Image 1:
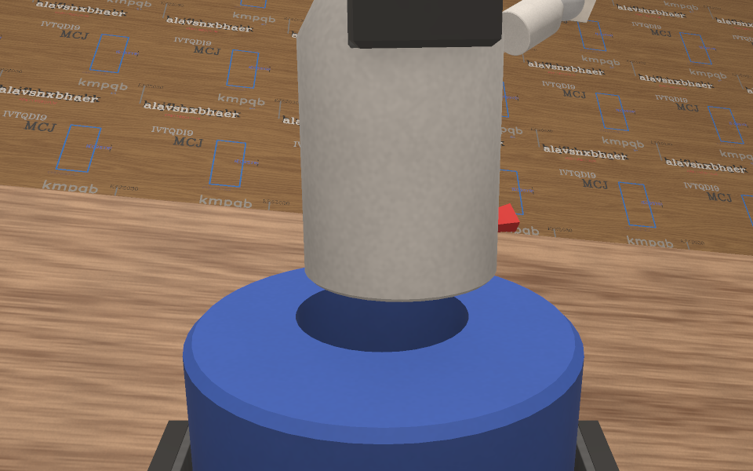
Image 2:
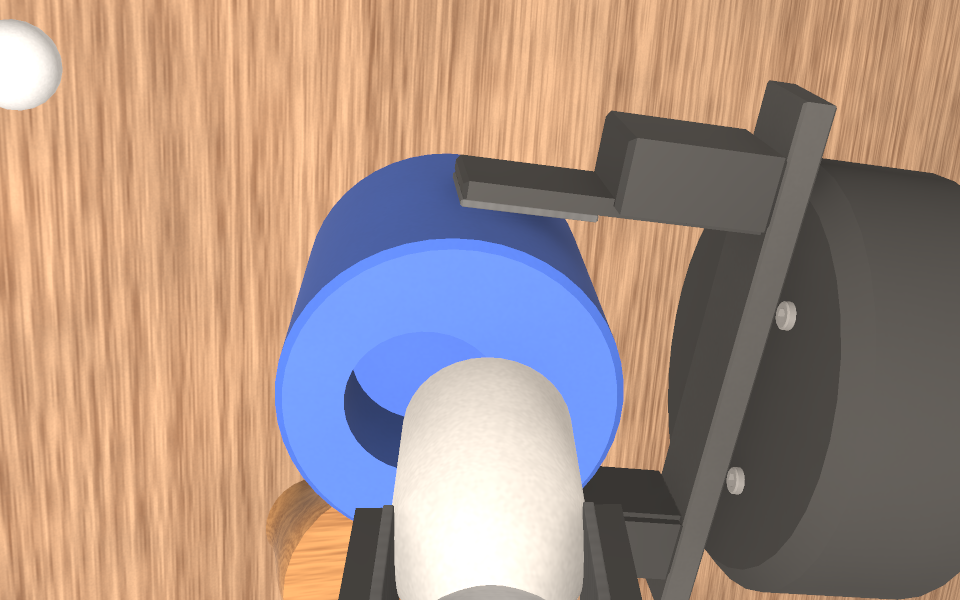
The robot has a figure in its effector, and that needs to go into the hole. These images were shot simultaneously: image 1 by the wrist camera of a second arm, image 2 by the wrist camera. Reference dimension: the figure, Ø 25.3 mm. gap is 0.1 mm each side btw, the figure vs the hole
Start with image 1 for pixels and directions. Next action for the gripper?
Swing the figure's back end 3° toward the camera, pivoting on its leading end. Move the figure 2.5 mm left and 9.2 mm away from the camera. Then slide it straight in.
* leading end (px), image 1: x=400, y=269
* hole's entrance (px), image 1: x=382, y=312
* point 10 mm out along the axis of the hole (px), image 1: x=382, y=248
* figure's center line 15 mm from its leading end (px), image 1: x=400, y=157
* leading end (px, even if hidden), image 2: x=487, y=431
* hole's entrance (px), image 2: x=424, y=404
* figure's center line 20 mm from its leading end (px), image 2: x=488, y=510
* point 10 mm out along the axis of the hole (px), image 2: x=424, y=437
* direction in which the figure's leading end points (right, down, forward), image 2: [-0.01, -0.40, 0.92]
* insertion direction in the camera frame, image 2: [-0.06, -0.40, 0.92]
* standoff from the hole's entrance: 10.4 mm
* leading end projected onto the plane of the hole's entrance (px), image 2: x=483, y=397
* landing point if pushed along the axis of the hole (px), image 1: x=399, y=340
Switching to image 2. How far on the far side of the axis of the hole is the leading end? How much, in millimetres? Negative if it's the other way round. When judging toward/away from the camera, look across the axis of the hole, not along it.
-0.6
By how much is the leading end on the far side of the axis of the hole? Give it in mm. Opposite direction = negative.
-0.6
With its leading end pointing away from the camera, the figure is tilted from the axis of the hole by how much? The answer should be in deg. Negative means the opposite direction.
0
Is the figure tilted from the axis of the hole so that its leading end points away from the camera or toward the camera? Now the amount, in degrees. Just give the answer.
0°
